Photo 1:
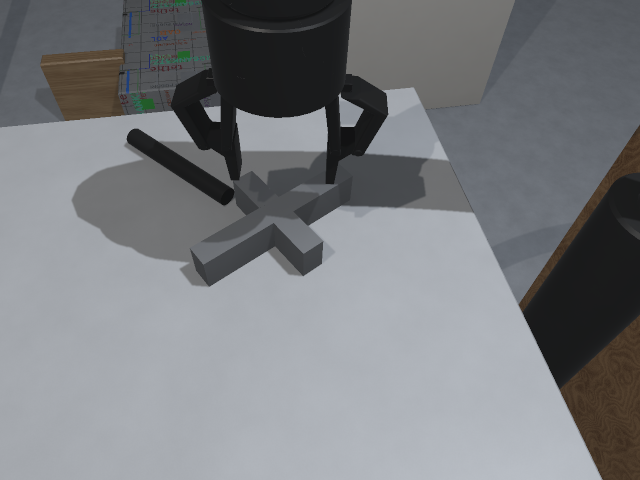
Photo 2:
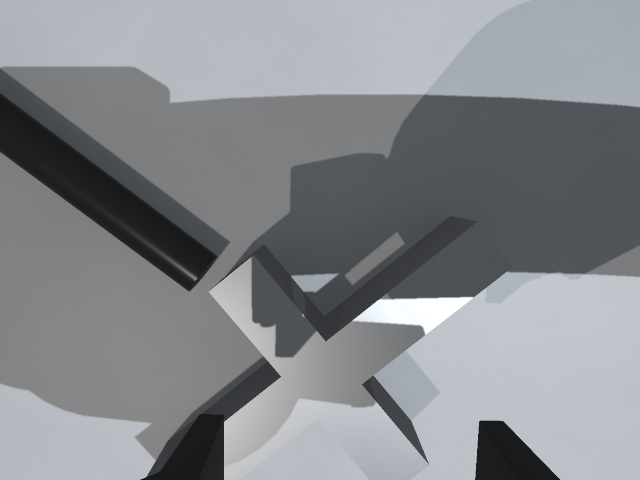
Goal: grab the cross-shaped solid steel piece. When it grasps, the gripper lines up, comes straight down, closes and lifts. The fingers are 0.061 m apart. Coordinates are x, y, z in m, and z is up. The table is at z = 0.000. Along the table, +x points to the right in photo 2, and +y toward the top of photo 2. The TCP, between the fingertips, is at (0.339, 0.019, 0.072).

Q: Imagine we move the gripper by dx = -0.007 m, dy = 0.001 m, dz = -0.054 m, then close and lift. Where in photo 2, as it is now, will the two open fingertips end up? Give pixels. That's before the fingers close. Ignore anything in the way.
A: (233, 363) and (403, 367)

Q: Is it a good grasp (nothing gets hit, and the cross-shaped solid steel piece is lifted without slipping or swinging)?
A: Yes.
